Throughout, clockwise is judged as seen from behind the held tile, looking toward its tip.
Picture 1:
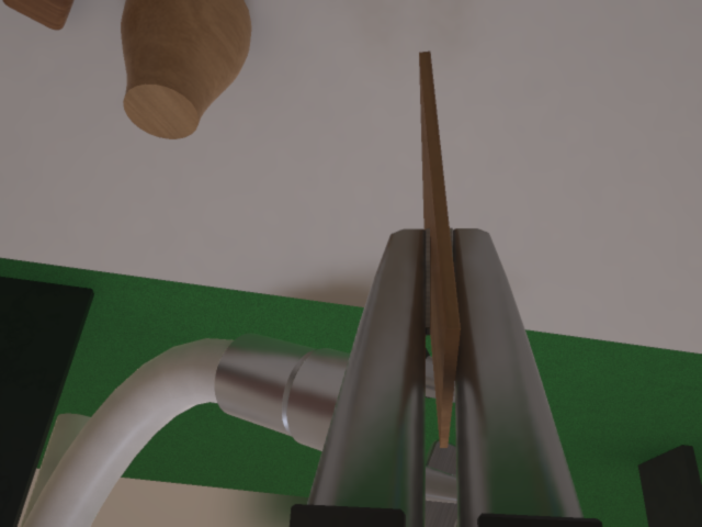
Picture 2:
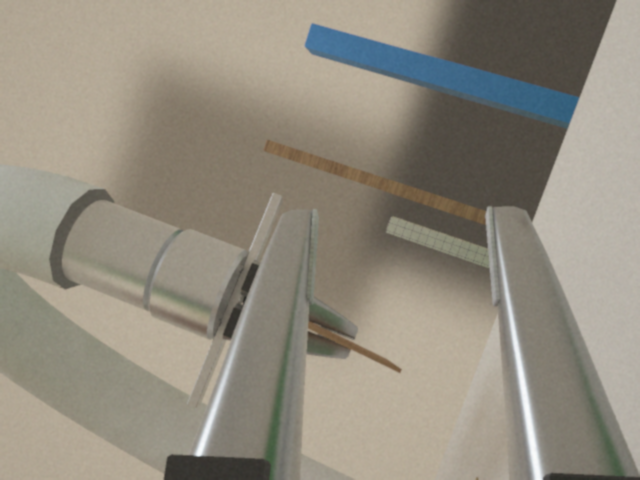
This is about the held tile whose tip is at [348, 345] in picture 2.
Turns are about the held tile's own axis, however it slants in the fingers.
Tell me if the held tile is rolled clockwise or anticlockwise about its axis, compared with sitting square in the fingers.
Anticlockwise
